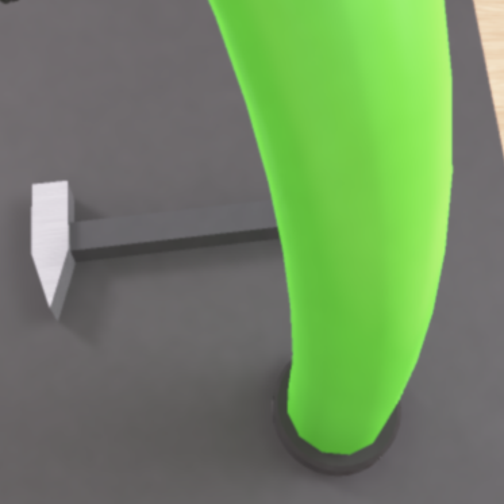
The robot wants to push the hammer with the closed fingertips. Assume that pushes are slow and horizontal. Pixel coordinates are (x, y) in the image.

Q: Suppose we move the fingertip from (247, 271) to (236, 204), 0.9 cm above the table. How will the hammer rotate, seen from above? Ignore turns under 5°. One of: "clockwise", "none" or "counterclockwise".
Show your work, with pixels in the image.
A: In the image, it goes mostly up.
The center of mass is at (70, 237).
The push's line passes right of the center of mass.
Pushing up, right of the center of mass, turns it counterclockwise.
Answer: counterclockwise
